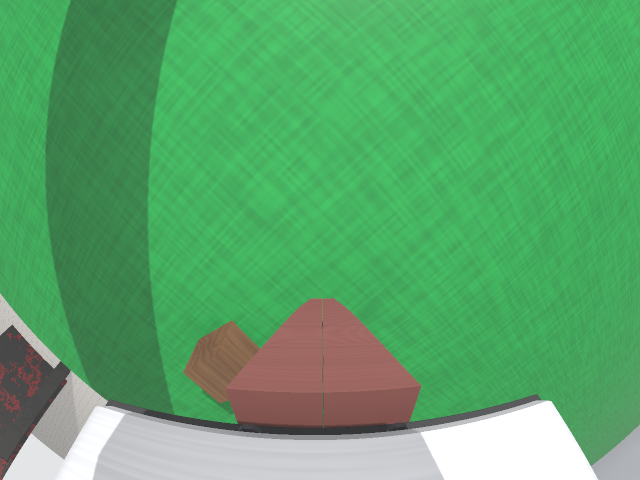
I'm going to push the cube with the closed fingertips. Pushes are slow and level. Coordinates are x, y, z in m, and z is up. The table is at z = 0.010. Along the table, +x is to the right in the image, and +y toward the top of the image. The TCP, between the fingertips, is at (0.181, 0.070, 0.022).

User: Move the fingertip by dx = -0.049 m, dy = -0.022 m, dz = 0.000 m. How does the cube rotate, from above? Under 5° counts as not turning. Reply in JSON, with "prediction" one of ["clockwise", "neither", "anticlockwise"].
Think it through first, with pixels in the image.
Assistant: The push goes from (322, 312) to (219, 345).
In the image, it goes mostly left.
The center of mass is at (225, 362).
The push's line passes above the center of mass.
Pushing left, above the center of mass, turns it counterclockwise.
Answer: {"prediction": "anticlockwise"}

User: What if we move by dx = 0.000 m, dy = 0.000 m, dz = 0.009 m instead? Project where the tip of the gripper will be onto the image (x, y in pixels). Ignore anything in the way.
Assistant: (322, 324)
